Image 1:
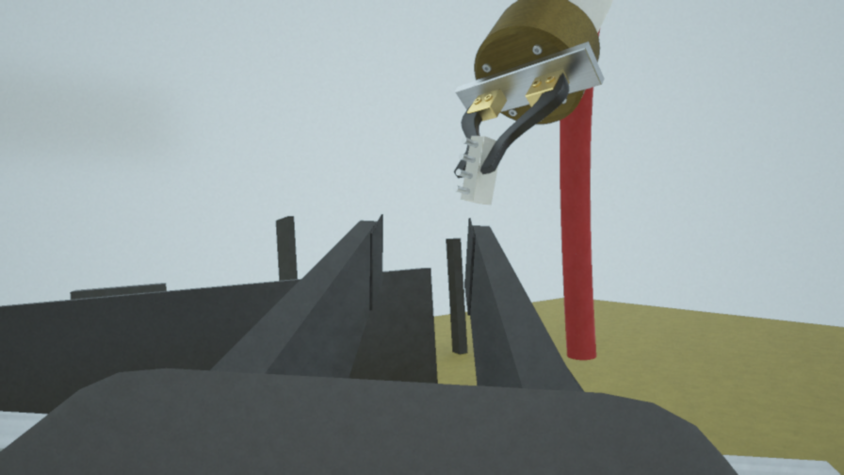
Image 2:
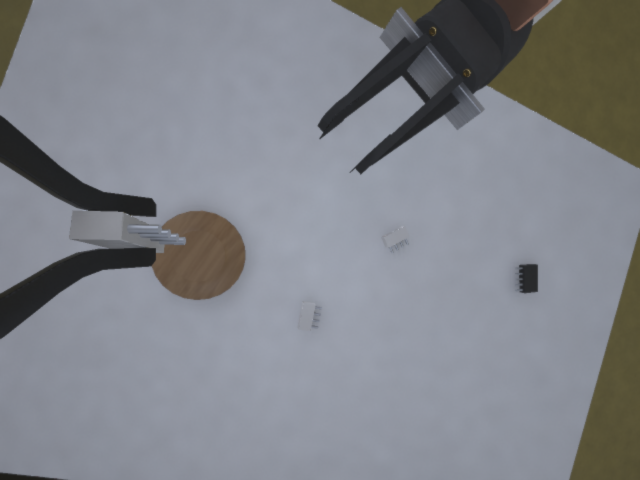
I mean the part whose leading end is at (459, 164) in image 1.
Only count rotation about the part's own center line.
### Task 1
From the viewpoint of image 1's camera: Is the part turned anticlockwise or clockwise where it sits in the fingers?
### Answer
Clockwise
